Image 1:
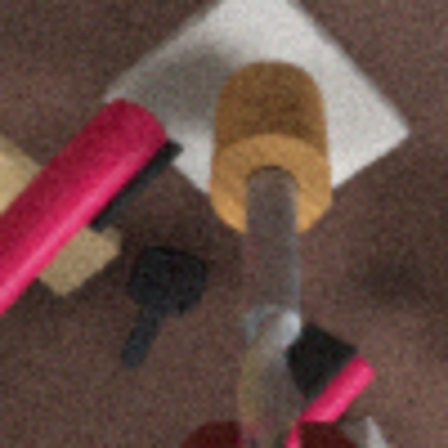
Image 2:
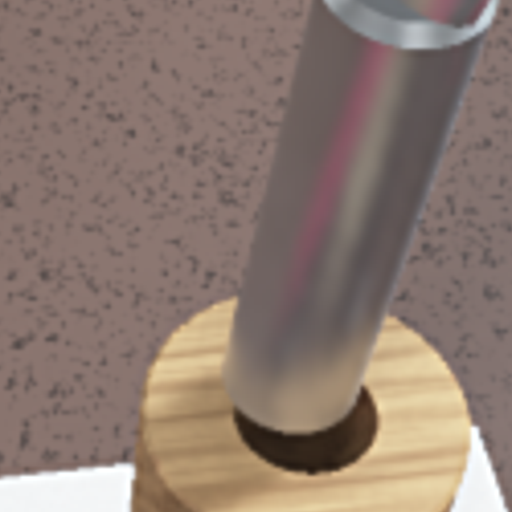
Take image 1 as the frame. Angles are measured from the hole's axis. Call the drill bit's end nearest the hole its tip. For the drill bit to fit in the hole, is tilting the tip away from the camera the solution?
Yes
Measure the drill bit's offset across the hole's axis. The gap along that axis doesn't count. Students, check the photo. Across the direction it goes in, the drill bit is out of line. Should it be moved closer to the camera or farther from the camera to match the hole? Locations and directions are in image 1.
Farther
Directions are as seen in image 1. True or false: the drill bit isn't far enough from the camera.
True
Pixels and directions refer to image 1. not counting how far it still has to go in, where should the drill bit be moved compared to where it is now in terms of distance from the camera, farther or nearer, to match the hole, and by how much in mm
farther, 2 mm
